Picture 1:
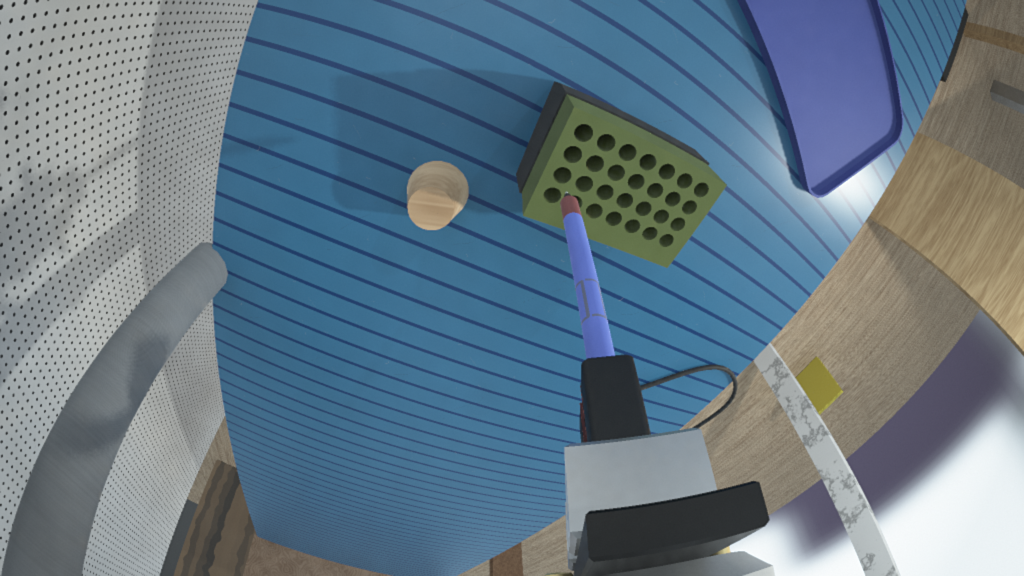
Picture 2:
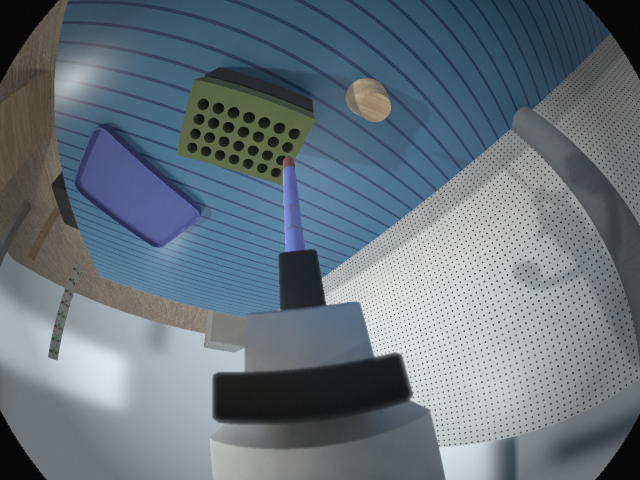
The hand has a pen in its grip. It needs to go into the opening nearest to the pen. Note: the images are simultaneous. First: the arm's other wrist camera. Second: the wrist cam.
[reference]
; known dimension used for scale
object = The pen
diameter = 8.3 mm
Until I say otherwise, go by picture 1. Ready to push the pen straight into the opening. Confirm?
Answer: Yes. It's lined up and straight, so guide it straight in.
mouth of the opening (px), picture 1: (562, 175)
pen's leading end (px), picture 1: (566, 192)
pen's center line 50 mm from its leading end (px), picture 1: (580, 252)
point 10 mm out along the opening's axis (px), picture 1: (564, 183)
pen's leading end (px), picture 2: (288, 155)
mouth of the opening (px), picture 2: (287, 147)
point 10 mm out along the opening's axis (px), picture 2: (288, 151)
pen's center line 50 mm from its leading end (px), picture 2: (290, 189)
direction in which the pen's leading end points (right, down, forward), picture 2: [-0.15, -0.72, 0.67]
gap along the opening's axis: 19.1 mm
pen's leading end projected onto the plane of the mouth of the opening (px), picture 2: (287, 147)
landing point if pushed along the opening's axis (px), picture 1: (562, 176)
